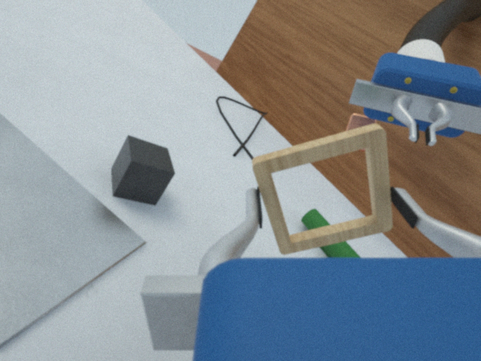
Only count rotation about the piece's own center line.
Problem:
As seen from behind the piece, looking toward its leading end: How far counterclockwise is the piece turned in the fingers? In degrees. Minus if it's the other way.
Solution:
+17
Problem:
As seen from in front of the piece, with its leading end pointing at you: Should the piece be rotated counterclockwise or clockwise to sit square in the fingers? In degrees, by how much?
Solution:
17 deg counterclockwise
